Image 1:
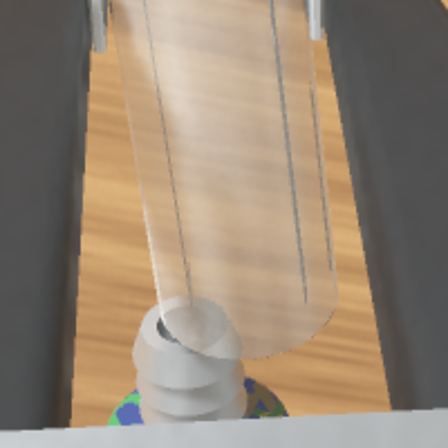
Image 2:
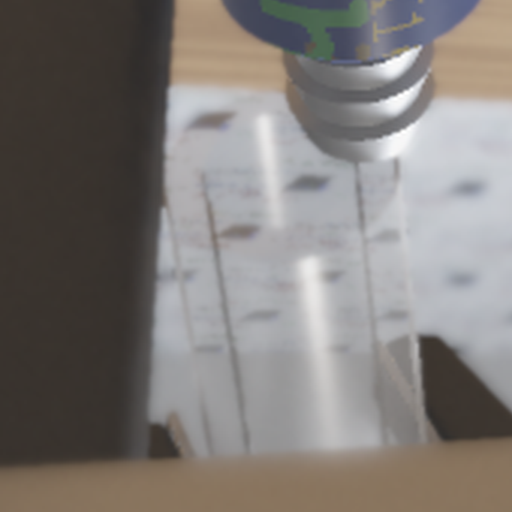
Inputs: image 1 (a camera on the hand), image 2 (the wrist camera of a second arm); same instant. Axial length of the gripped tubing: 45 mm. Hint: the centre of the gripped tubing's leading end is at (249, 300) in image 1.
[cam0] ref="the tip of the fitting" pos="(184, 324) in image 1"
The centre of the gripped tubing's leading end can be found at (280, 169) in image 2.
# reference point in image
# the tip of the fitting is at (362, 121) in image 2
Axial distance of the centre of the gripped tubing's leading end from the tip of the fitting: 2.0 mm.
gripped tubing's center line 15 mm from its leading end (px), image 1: (229, 158)
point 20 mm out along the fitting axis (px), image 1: (162, 134)
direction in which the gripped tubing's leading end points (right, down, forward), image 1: [0.13, 0.89, 0.45]
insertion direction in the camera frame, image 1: [0.10, 0.89, 0.45]
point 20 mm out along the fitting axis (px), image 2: (375, 335)
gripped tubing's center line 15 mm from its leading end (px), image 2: (301, 328)
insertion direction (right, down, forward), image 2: [-0.05, -0.85, -0.53]
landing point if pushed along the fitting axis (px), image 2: (278, 146)
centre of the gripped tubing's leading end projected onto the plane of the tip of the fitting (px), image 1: (250, 317)

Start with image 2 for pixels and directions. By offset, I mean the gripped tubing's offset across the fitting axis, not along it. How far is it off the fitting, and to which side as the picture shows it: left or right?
5.5 mm to the left

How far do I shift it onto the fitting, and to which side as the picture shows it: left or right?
5.5 mm to the right

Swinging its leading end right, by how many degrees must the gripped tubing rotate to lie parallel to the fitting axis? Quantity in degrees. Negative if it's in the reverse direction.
+2

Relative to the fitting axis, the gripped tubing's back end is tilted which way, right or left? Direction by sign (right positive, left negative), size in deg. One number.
+2

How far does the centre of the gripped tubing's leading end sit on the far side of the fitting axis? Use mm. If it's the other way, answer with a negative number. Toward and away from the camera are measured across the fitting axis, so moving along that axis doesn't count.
-1.7
